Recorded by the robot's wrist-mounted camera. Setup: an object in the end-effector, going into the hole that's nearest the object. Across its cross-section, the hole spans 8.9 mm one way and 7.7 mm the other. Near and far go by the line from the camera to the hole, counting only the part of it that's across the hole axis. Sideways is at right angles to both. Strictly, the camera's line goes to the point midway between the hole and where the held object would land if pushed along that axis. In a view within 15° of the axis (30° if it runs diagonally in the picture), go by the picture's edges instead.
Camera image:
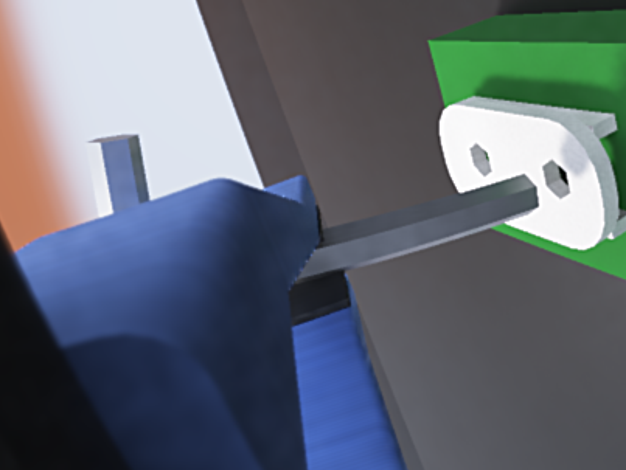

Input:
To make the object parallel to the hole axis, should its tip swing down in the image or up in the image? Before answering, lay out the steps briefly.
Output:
Tip at (528, 193)
30 mm back along its center line: (381, 237)
If it were straight, that would be at (387, 261)
The difference has a component of 24.2 px up in the image
At about 5.89 px/mm, that's 24.2 / 5.89 = 4.1 mm
Its back end leans asin(4.1 / 30) = 8° that way, so its tip points down in the image
Final answer: Up
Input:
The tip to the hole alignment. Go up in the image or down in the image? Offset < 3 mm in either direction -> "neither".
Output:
neither
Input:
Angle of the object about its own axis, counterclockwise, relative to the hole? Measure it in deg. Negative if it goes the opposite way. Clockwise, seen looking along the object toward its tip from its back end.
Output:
3
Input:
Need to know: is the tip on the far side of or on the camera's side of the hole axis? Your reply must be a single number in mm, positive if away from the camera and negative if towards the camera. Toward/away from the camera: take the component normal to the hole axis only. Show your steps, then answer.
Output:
Tip at (528, 193), hole at (556, 179)
Gap along the axis ≈ 8.5 mm
Pushed straight in, it lands at (563, 175)
Its miss has a component of 8.6 px towards the camera
Scale that way ≈ 2.87 px/mm
Offset = 8.6 / 2.87 = 3.0 mm
Final answer: -3.0
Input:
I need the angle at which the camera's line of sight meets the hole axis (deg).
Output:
57 degrees
